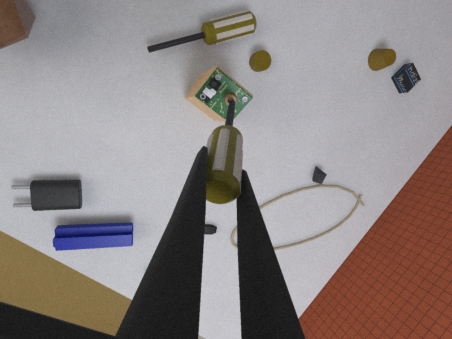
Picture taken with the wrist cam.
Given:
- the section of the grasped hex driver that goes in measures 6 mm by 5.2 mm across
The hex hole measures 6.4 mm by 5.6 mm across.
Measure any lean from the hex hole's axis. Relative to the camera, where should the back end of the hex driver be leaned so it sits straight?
Toward the camera
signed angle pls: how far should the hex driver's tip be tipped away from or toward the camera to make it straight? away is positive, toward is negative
+2.6°
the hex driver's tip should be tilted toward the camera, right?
no
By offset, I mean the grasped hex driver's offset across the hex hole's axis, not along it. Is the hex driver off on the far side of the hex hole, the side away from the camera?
No
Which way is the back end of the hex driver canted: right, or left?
It's canted left.
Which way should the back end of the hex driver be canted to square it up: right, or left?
It should be canted right.
